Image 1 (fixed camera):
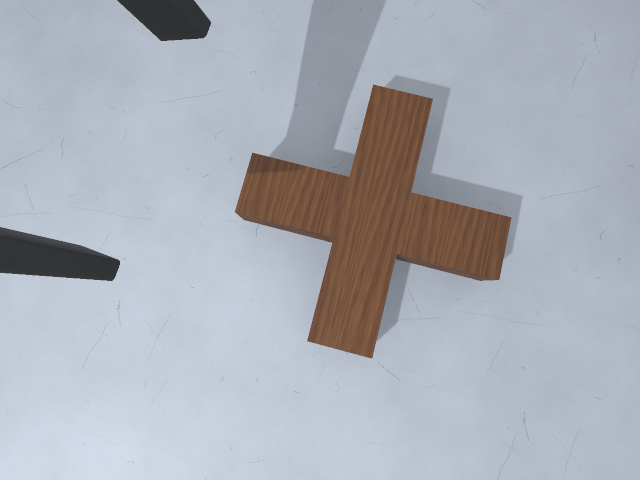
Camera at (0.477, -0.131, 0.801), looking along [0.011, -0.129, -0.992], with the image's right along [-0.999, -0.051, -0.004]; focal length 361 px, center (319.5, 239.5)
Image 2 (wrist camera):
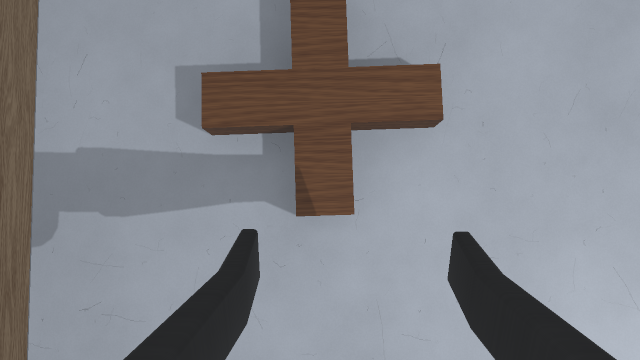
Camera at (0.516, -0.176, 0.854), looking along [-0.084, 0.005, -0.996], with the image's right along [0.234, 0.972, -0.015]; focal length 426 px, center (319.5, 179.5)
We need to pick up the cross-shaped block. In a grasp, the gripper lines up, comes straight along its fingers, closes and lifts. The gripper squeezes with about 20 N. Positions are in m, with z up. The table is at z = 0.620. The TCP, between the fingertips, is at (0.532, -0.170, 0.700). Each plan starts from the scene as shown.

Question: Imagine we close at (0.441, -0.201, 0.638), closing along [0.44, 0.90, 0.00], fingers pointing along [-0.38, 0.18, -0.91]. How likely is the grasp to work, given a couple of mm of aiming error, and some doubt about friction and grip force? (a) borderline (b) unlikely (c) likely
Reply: b

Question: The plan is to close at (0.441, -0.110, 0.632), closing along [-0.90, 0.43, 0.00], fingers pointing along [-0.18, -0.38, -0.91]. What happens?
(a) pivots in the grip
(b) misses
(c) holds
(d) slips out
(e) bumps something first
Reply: e

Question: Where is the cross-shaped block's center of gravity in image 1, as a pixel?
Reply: (369, 218)
